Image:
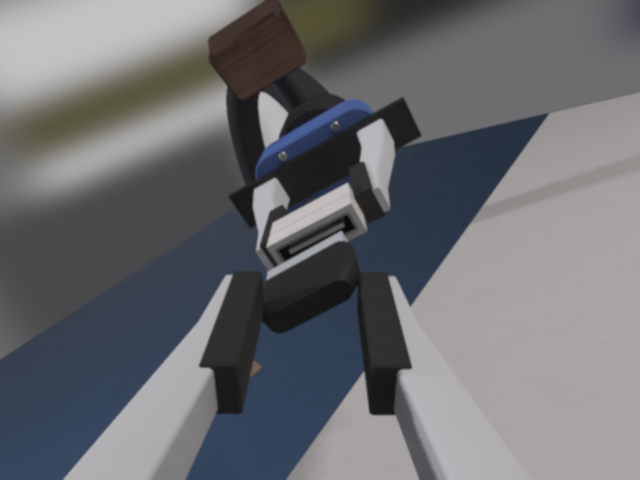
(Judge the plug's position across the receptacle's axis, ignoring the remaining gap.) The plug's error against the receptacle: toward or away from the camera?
Toward
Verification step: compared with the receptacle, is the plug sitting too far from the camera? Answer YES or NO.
NO
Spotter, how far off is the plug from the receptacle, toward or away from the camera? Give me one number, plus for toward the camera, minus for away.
+1 mm
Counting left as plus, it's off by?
2 mm
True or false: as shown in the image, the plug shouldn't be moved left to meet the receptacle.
True
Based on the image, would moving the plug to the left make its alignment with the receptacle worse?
Yes
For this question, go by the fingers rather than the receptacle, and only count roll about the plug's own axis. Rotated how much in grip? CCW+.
+31°
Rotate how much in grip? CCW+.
-31°
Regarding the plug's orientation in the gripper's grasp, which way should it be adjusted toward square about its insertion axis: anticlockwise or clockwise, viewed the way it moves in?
Clockwise
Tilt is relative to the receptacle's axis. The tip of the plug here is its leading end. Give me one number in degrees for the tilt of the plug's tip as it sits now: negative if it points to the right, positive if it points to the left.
+2°
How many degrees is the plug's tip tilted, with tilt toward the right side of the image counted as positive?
-2°
